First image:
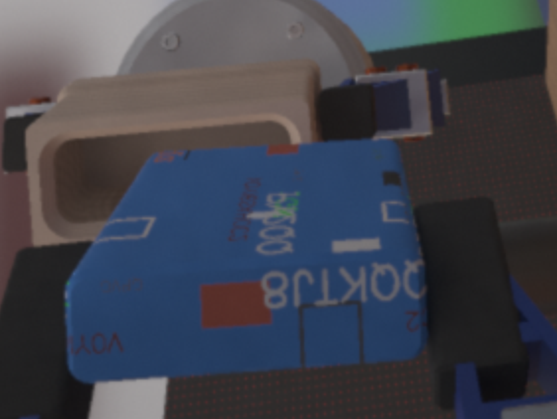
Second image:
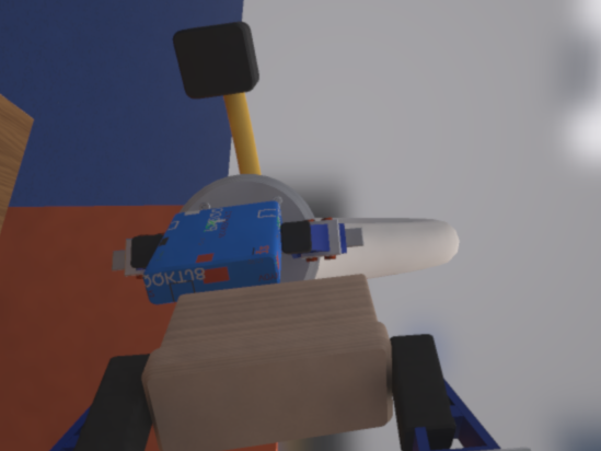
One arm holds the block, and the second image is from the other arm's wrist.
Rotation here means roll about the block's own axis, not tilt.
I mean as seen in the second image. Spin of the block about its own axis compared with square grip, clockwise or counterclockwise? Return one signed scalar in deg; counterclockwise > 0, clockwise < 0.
+3
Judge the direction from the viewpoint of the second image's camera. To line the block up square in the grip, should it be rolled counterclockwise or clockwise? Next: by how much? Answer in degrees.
Clockwise, 3 degrees
